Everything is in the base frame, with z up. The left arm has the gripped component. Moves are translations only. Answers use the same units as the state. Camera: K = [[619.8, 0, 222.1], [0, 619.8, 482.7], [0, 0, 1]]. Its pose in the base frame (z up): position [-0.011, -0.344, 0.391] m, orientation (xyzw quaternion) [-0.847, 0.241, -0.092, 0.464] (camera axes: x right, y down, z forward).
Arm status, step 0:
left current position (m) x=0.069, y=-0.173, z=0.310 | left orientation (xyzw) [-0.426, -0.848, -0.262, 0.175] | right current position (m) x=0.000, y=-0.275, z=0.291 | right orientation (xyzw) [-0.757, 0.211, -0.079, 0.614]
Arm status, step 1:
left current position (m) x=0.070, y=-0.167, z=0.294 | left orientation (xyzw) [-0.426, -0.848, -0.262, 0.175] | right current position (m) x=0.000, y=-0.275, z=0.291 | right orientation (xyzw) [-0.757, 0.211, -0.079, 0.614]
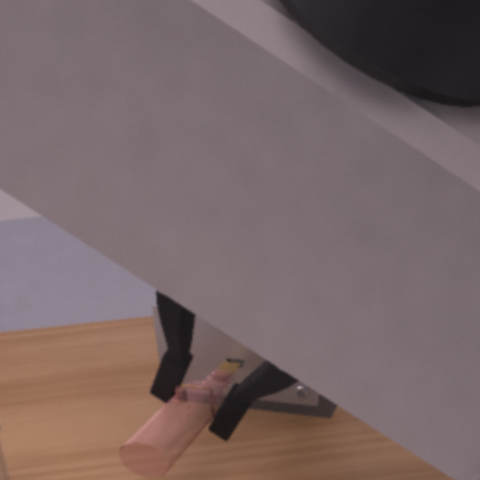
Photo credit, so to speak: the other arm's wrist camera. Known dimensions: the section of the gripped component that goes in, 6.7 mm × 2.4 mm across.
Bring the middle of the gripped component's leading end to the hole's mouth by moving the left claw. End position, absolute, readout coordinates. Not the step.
x=0.072, y=-0.166, z=0.294
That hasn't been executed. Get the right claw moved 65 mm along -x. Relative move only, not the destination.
x=-0.065, y=0.000, z=0.000
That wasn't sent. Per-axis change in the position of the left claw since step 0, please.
x=0.001, y=0.006, z=-0.016
